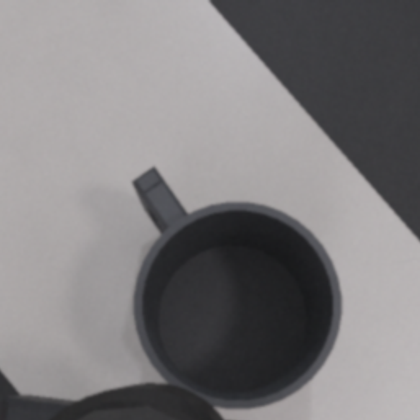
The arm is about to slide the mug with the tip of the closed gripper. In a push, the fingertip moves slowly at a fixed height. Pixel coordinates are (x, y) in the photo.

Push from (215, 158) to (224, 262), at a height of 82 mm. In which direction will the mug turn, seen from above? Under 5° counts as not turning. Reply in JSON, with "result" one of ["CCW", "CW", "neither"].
{"result": "neither"}
